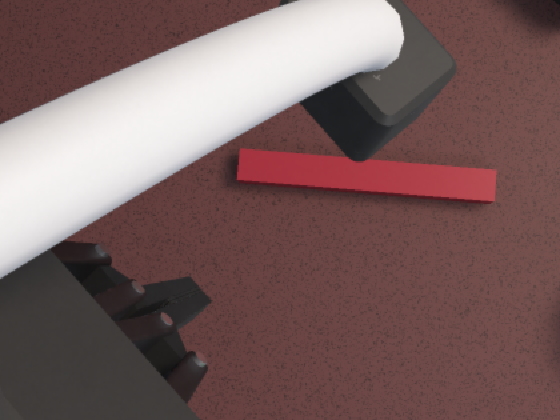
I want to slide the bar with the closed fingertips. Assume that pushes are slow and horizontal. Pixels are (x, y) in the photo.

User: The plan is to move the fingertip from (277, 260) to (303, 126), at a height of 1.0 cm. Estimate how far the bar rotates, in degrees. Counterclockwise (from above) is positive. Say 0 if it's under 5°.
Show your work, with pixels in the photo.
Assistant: In the photo, it goes mostly up.
The center of mass is at (366, 176).
The push's line passes left of the center of mass.
Pushing up, left of the center of mass, turns it clockwise.
Answer: -28
